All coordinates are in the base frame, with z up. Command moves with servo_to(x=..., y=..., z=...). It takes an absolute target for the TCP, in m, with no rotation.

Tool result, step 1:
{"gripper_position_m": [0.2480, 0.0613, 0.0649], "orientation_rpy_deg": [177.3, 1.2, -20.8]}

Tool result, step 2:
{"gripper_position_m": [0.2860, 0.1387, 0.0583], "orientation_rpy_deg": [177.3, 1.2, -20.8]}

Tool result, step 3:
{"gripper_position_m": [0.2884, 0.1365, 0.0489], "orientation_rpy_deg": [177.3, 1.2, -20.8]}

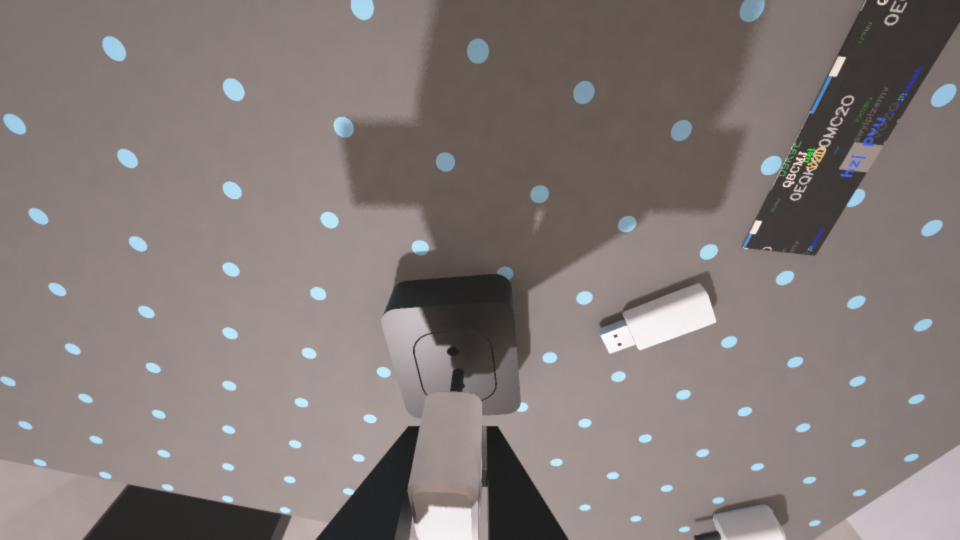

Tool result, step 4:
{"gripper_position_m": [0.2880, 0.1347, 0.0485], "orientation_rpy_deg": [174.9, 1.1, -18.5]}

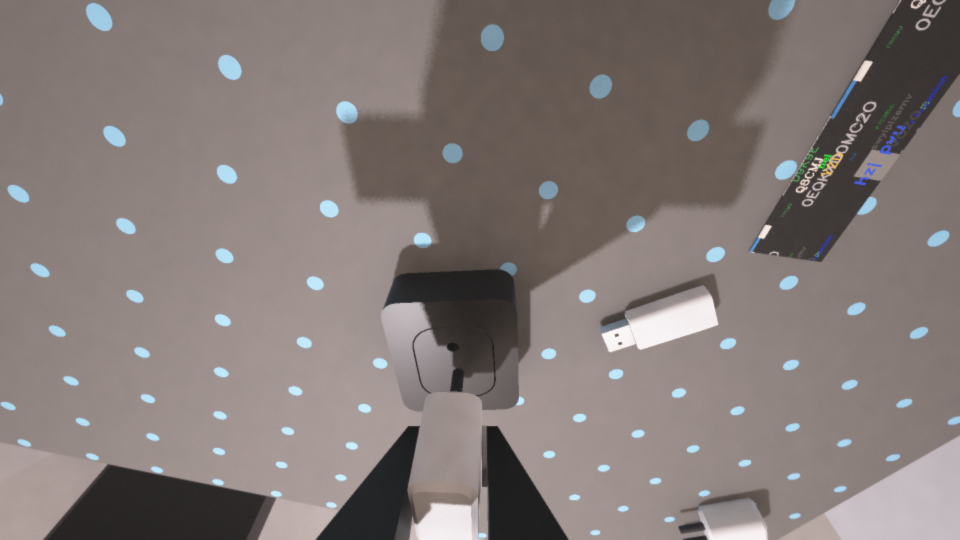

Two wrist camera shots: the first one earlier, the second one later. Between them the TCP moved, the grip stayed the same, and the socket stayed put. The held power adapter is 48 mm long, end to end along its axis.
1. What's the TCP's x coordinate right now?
0.2880
